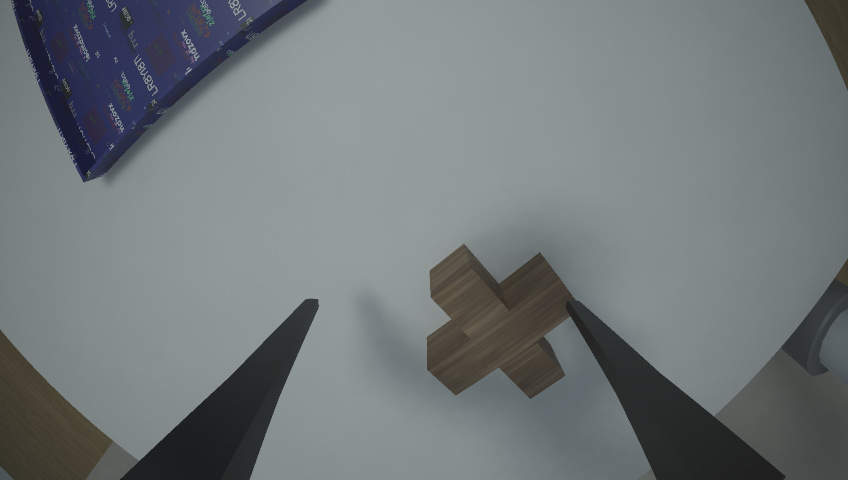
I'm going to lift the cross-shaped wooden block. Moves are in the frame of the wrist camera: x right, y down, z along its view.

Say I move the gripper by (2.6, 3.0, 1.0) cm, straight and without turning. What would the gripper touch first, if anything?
Nothing

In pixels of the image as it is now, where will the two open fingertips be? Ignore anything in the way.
(382, 364) and (605, 358)

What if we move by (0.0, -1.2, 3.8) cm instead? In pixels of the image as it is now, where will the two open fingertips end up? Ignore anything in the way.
(336, 268) and (542, 269)

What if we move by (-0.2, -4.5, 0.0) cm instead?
(312, 197) and (562, 201)
